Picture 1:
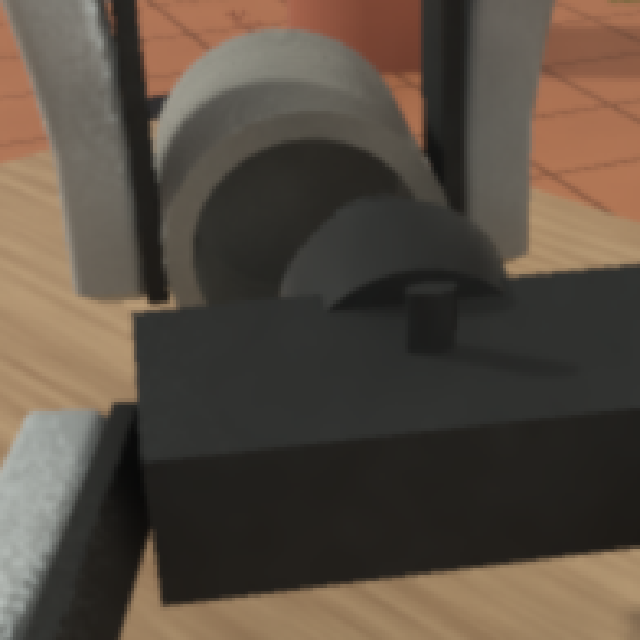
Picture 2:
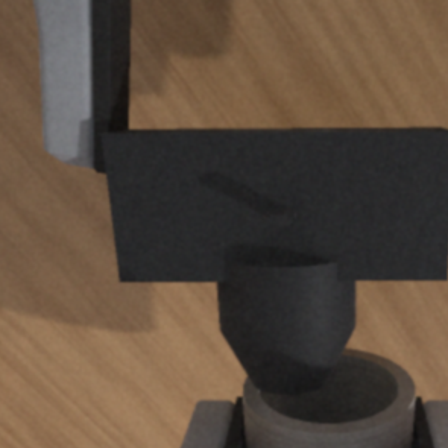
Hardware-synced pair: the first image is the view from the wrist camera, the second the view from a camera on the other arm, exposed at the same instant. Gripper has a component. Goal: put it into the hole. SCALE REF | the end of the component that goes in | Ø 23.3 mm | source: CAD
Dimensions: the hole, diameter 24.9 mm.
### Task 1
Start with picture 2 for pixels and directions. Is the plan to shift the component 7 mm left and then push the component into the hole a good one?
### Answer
No. That move goes the wrong way. Tilt the component's back end 8° towards the camera, pivoting on its tip. Shift the component 7 mm right. Then slide it straight in.
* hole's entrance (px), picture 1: (310, 251)
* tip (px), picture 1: (377, 249)
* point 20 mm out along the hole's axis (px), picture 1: (334, 334)
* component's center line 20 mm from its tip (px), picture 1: (410, 357)
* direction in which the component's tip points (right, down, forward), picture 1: [-0.18, -0.62, 0.77]
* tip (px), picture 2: (289, 380)
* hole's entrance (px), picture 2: (329, 386)
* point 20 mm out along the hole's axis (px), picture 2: (328, 280)
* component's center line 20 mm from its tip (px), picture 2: (286, 268)
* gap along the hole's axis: 1 mm
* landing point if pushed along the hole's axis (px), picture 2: (289, 386)
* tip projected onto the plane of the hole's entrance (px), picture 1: (376, 245)
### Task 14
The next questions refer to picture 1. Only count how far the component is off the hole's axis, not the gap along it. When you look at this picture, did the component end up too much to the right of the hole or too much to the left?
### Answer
right
